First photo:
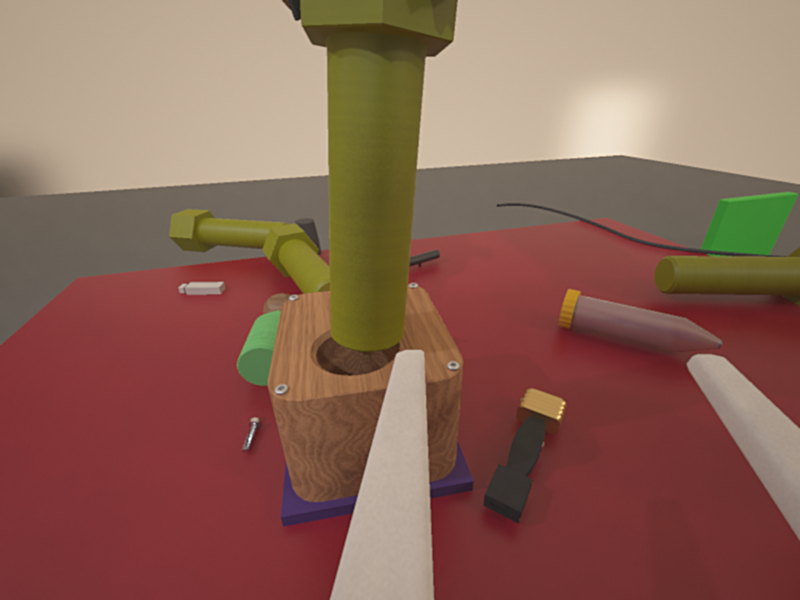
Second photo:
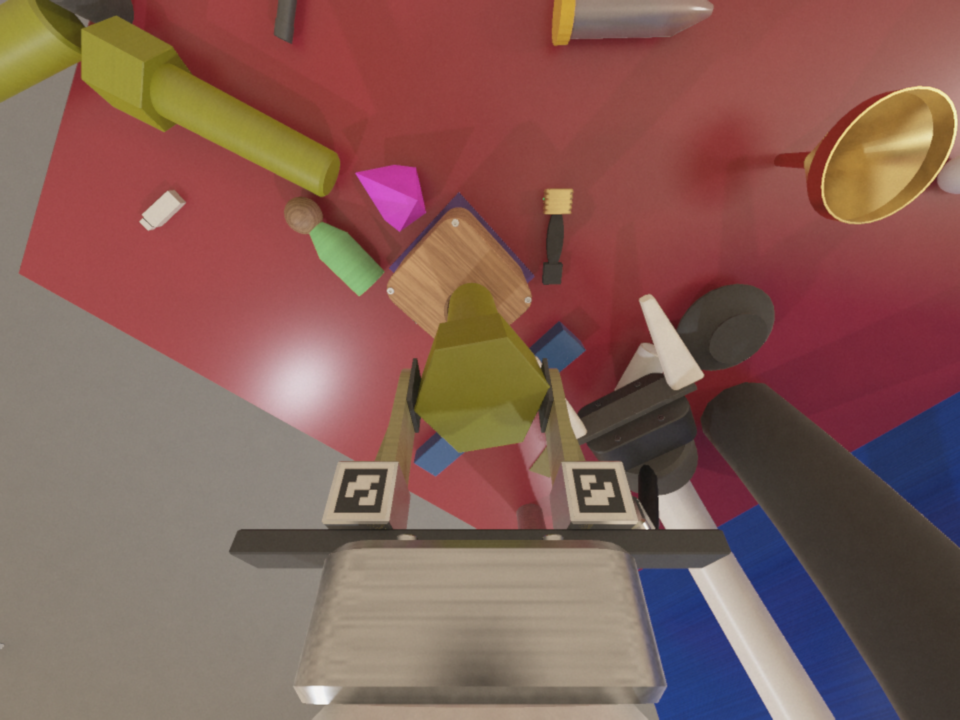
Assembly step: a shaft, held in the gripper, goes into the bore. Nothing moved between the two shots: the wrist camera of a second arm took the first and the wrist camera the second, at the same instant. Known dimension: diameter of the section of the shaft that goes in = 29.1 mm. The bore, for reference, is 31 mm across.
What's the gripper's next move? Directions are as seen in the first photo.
Tilt the shaft's rear end 5.4° to the left and 3.2° nearer to the camera, pivoting on its leading end. Move the shaft 5.1 mm to the left and 3.9 mm nearer to the camera. Then slide it straight in.
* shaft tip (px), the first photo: [367, 335]
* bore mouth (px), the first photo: [355, 346]
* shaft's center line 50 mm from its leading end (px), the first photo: [371, 209]
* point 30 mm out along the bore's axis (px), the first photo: [348, 277]
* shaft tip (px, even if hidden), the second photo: [471, 304]
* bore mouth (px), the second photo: [469, 312]
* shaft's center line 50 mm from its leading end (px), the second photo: [474, 328]
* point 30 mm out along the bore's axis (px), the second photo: [469, 330]
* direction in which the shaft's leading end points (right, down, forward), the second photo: [-0.05, -0.39, 0.92]
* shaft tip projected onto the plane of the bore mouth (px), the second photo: [471, 303]
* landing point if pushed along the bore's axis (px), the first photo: [367, 339]
